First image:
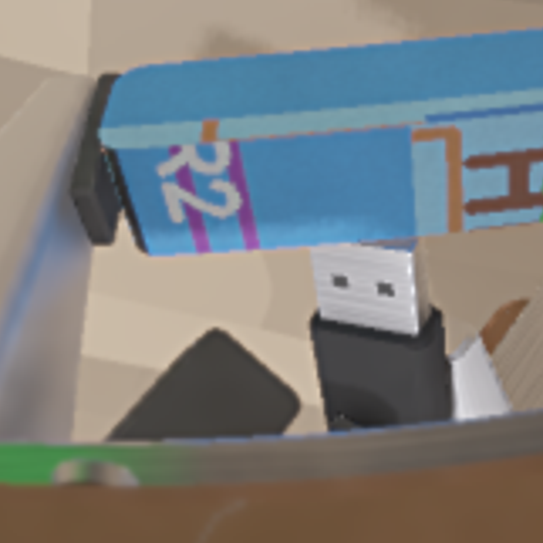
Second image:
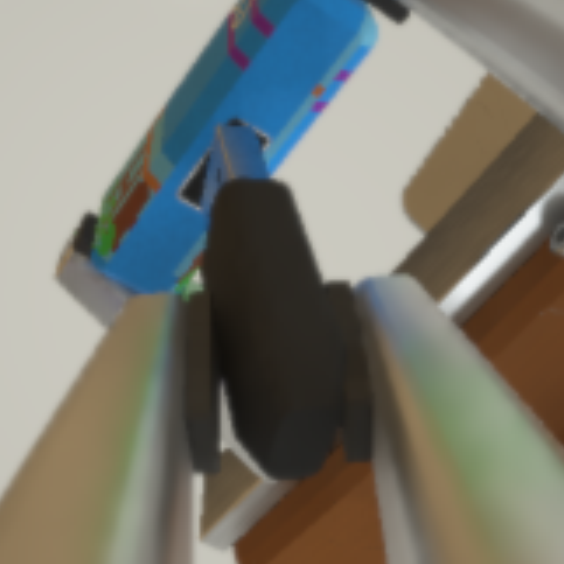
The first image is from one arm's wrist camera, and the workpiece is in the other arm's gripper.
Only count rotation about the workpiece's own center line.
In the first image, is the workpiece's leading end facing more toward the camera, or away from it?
Toward
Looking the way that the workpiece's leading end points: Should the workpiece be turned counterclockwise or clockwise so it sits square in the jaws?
Counterclockwise
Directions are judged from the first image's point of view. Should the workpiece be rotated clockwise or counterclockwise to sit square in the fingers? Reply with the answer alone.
Clockwise
